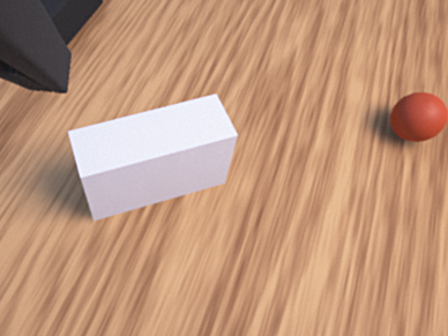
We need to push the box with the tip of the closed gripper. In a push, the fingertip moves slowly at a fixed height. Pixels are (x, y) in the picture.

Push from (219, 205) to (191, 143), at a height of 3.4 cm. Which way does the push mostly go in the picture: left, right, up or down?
up

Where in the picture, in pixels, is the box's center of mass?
(153, 159)

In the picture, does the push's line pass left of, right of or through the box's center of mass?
Right of it

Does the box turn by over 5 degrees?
Yes.
